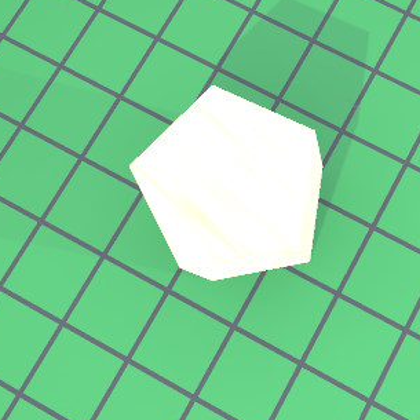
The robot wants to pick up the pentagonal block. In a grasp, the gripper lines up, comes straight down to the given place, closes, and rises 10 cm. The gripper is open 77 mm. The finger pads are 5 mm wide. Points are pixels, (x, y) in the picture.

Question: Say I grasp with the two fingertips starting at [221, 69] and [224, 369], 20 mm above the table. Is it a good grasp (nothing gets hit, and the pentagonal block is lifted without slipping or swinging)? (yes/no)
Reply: yes
